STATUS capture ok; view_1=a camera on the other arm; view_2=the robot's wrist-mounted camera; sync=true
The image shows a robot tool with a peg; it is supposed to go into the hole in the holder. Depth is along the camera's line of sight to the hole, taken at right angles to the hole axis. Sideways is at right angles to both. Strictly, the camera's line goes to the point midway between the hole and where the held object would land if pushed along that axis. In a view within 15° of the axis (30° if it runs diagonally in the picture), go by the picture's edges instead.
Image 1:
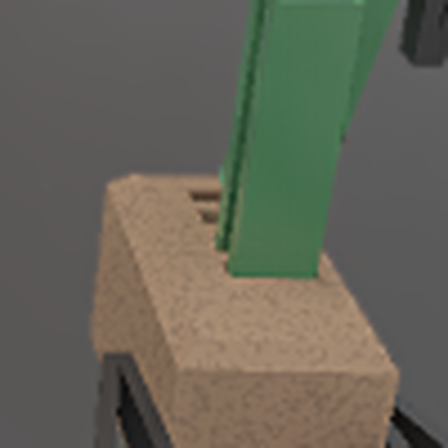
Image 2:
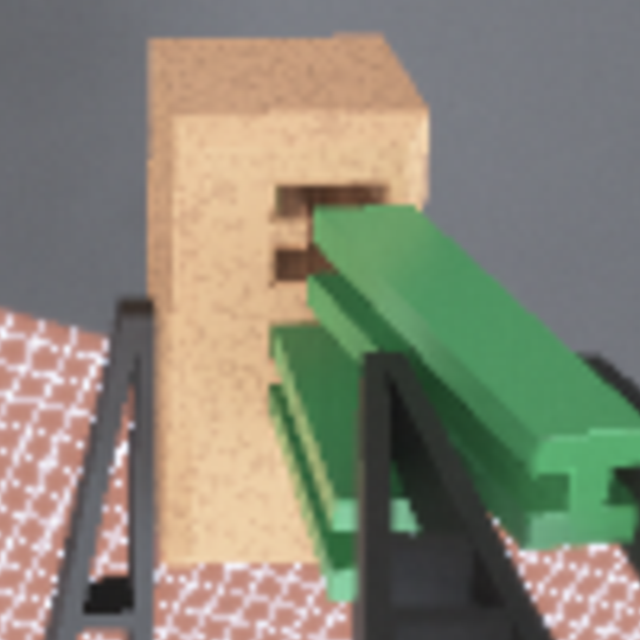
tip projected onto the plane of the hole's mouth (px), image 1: (260, 212)
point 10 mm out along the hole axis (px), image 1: (249, 123)
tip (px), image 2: (358, 253)
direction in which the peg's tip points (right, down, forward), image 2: [-0.24, -0.34, 0.91]
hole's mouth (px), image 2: (329, 235)
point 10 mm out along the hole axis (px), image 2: (351, 284)
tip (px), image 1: (261, 204)
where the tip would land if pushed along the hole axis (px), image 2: (355, 248)
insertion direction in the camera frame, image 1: [-0.04, 0.90, 0.43]
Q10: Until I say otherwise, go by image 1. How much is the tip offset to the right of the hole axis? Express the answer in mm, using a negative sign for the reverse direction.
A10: 3
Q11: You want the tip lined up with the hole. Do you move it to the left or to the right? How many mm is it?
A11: left, 3 mm
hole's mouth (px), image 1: (237, 206)
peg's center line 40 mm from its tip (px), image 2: (584, 485)
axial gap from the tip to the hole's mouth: 1 mm
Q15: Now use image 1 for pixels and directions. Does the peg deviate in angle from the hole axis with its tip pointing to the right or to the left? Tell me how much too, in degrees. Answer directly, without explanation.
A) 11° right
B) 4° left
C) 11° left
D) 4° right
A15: C
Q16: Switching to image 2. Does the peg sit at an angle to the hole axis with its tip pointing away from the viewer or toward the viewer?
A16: toward
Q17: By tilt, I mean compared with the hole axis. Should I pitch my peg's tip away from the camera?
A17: Yes.
